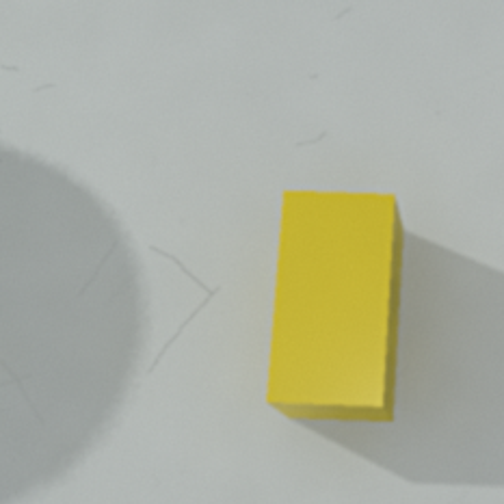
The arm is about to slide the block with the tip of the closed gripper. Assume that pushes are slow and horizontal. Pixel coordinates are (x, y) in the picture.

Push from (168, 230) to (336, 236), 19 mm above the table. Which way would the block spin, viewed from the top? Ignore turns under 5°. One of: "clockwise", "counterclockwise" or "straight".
clockwise
